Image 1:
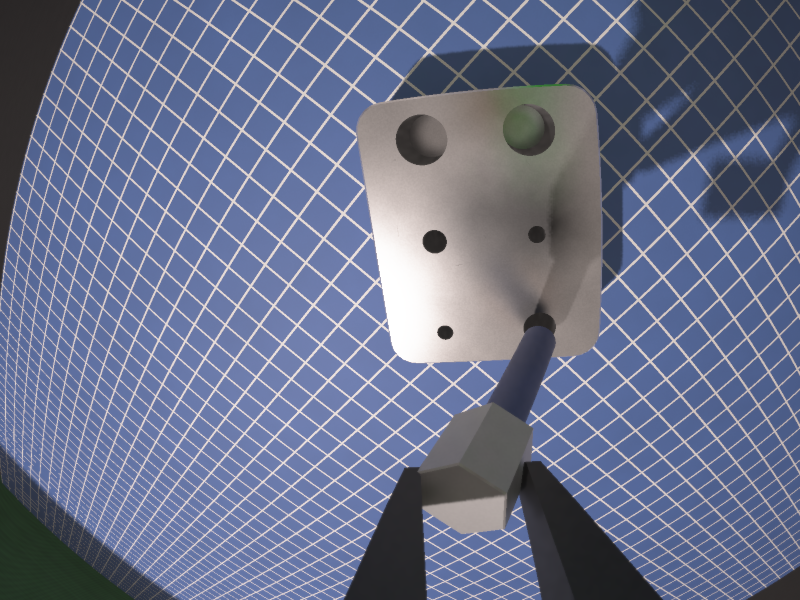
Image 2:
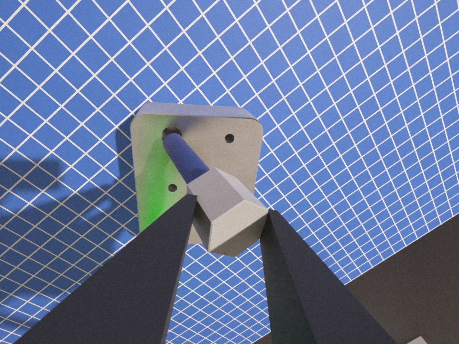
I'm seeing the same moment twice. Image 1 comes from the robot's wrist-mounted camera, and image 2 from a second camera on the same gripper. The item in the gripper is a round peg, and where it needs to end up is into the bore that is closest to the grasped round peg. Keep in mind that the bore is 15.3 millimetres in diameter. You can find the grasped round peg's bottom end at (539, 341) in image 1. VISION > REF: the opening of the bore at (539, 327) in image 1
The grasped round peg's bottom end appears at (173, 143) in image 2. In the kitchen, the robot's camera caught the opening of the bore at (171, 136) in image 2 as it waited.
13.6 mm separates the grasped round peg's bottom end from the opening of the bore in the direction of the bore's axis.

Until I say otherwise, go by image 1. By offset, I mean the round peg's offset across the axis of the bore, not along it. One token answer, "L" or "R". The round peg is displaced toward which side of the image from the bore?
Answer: L

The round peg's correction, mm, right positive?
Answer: 1.3 mm

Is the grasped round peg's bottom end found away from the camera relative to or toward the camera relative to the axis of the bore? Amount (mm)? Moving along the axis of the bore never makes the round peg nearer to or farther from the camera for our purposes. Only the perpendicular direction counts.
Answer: 0.6 mm toward

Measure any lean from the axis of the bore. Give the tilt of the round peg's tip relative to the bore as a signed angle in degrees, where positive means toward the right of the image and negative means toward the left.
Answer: +16°

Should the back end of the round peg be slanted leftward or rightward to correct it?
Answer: It should be slanted rightward.
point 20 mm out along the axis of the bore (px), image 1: (543, 349)
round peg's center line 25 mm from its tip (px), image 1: (526, 370)
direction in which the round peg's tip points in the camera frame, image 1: [0.46, -0.37, 0.81]
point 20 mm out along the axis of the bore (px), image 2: (170, 145)
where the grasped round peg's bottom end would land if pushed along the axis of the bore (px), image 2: (173, 137)
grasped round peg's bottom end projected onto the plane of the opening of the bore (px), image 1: (536, 327)

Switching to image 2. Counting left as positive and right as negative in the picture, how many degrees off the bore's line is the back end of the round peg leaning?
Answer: -17°

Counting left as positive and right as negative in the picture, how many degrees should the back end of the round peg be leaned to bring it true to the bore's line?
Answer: 17°
